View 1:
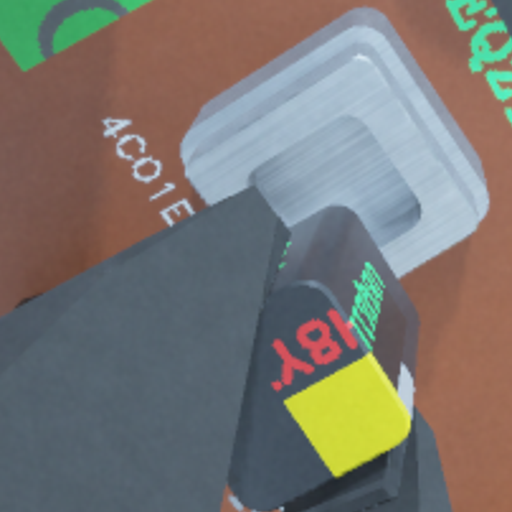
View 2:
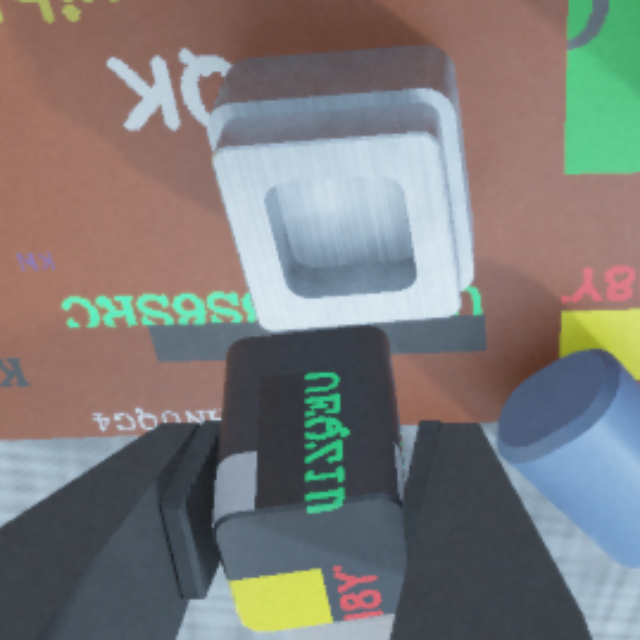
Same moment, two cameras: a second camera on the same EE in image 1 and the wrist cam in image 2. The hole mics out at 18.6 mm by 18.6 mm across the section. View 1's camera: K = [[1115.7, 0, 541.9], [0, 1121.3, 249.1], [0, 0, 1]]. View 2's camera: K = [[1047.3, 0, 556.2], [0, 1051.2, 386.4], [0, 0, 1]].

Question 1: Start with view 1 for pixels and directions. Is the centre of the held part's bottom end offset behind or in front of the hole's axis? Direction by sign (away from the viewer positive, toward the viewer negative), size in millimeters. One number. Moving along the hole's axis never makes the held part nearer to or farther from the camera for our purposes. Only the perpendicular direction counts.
0.4
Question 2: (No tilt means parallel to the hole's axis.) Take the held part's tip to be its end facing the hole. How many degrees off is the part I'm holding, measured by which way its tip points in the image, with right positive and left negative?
3.7°
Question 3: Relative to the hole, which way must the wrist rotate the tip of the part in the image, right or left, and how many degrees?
Left, 3.7 degrees
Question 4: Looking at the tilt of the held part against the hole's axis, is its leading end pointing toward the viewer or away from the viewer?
Away
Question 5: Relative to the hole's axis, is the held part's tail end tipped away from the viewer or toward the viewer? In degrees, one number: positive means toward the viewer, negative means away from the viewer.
5.1
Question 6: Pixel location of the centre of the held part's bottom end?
[319, 301]
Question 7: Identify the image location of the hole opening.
[335, 198]
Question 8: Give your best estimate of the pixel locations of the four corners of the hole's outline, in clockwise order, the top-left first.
[236, 179], [353, 106], [430, 217], [318, 286]
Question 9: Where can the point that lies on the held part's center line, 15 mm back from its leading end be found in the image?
[300, 353]
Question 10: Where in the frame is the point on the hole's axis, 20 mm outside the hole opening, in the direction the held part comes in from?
[326, 256]
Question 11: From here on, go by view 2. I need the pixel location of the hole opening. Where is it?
[343, 239]
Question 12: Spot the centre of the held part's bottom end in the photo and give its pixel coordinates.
[317, 390]
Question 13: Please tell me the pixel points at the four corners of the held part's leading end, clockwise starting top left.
[222, 338], [386, 320], [402, 436], [252, 455]
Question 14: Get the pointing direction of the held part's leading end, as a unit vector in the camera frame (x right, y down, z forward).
[-0.18, -0.64, 0.74]
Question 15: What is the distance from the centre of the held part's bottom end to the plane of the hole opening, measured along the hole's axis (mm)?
31.8
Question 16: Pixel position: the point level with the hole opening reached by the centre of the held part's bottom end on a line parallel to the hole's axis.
[340, 238]
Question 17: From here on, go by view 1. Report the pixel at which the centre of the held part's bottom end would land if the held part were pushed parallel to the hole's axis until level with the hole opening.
[335, 201]
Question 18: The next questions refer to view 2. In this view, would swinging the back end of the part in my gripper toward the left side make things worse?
No
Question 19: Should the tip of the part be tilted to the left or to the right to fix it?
The tip should be tilted to the right.
